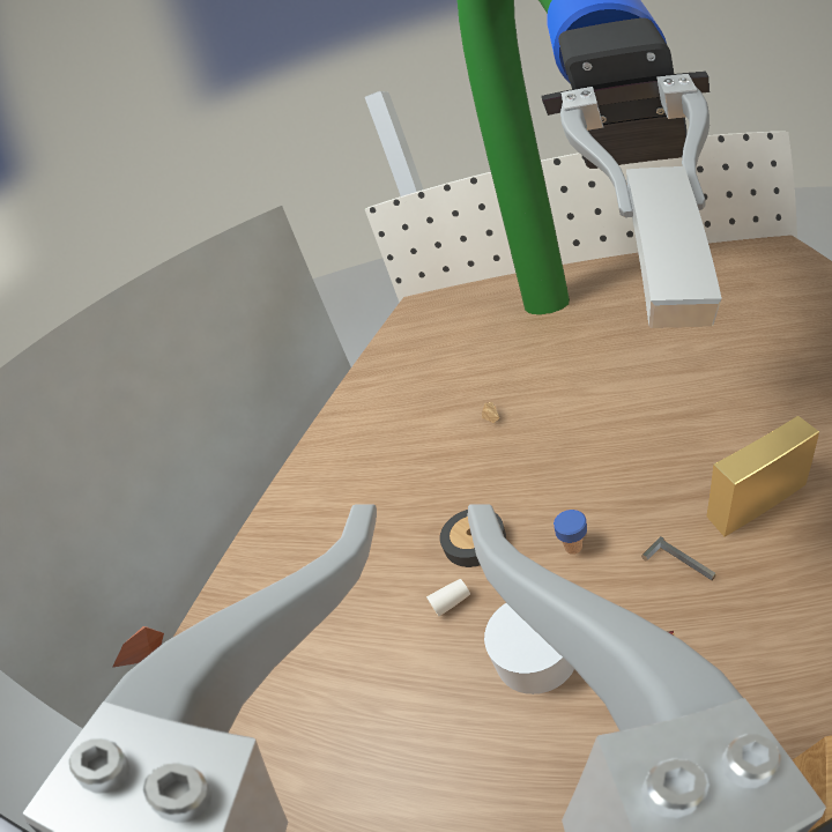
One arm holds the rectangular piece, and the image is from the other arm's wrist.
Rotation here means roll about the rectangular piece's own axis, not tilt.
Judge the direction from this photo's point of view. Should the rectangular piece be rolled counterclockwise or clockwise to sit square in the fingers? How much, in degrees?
Counterclockwise, 5°
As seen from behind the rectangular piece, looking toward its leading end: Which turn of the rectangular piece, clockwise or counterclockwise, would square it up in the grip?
Clockwise
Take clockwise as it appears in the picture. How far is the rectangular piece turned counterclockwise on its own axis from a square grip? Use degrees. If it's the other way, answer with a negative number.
-5
